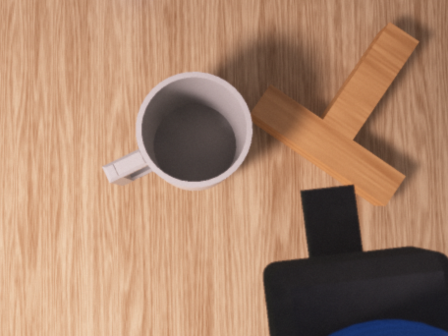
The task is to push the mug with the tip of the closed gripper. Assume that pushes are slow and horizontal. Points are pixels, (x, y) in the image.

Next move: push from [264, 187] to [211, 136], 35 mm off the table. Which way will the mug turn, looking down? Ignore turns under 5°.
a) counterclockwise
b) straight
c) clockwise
a
